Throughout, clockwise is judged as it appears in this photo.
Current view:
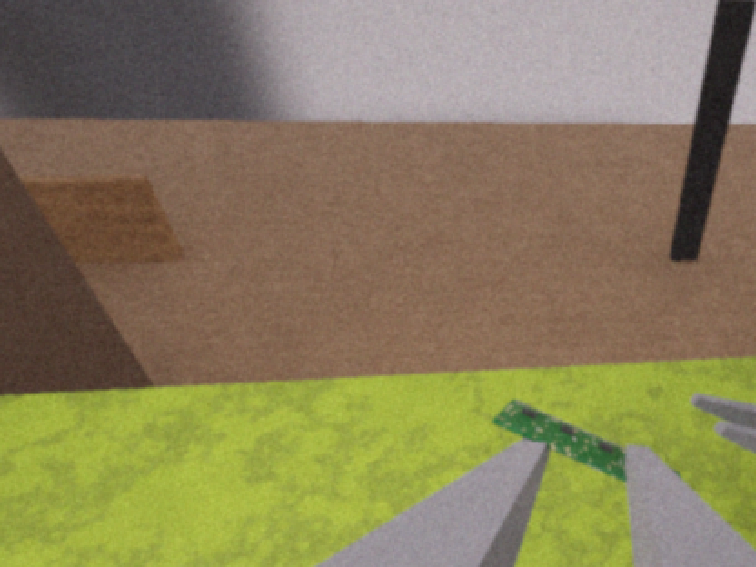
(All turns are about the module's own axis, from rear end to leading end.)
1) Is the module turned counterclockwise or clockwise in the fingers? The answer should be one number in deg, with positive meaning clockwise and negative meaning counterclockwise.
+18

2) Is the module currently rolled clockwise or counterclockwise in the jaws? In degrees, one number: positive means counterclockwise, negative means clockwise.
-18
